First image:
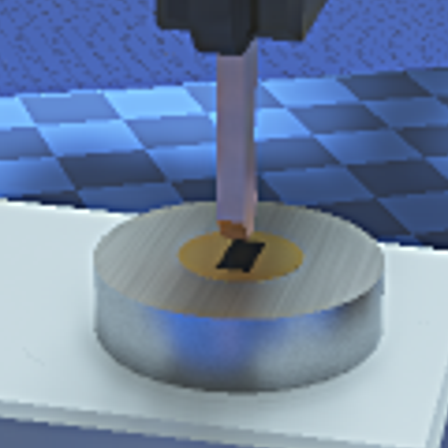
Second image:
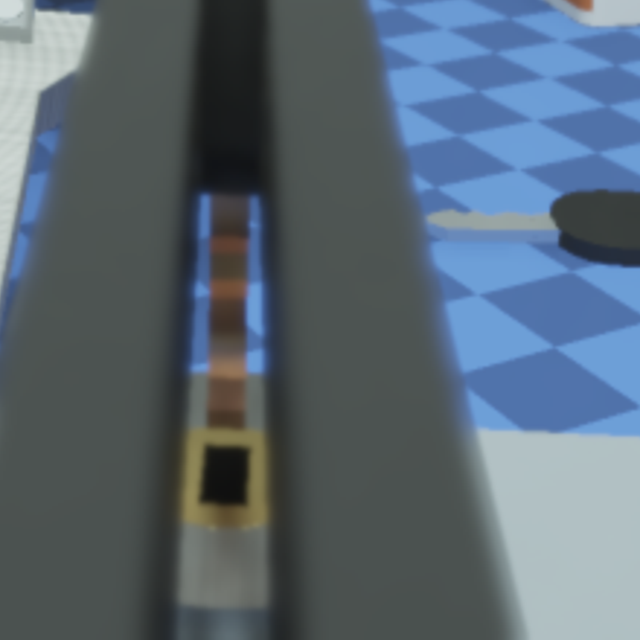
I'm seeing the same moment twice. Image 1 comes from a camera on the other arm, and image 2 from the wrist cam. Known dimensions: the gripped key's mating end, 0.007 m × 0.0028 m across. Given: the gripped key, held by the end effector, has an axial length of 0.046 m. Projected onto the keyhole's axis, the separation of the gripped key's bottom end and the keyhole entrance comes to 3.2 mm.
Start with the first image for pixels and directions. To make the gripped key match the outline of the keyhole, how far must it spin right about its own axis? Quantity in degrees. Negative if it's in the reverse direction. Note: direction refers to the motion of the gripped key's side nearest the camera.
-2

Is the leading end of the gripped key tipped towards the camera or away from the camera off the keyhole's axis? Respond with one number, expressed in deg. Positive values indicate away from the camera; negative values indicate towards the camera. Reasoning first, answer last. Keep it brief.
If it were straight, the gripped key would be seen about 66° from end-on
It's seen about 66° from end-on
Its rear end leans 66 - 66 = 0°
Answer: 0

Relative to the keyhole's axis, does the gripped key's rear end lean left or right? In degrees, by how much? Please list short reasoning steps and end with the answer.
Leading end at x=237, y=234
20 mm back along its center line: x=237, y=44
If it were straight, that would be at x=237, y=44
The difference has a component of 0.0 px left
At about 10.51 px/mm, that's 0.0 / 10.51 = 0.0 mm
Its rear end leans asin(0.0 / 20) = 0° that way
Answer: 0°

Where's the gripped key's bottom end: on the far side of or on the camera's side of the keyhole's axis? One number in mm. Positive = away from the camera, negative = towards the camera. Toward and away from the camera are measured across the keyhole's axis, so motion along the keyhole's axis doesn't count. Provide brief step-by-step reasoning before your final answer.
The first image: leading end at x=237, y=234, keyhole at x=241, y=255
The second image: leading end at x=226, y=421, keyhole at x=225, y=475
Let g be the gap along the axis, d the offset away from the first image's camera, and s the offset to the right in the first image
s ≈ -0.4 mm
In the first image it looks 2.1 mm out along the axis: 0.91 g + 0.41 d = 2.1
In the second image it looks 3.7 mm out along the axis: 0.84 g - 0.53 d - 0.11 s = 3.7
Solving: g = 3.2 mm, d = -1.9 mm
Answer: -1.9

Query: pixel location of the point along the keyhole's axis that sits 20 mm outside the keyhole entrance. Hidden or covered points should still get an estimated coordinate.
x=241, y=70

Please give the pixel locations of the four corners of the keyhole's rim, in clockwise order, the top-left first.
x=233, y=239, x=266, y=242, x=249, y=272, x=215, y=268

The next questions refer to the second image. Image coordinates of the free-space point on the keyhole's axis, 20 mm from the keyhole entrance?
x=229, y=220

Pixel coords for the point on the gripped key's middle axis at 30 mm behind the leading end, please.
x=232, y=31

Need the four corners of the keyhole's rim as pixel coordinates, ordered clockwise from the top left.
x=203, y=444, x=251, y=446, x=248, y=507, x=197, y=505

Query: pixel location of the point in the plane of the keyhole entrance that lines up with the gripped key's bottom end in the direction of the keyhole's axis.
x=225, y=460

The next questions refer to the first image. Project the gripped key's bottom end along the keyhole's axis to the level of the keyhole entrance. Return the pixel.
x=237, y=263
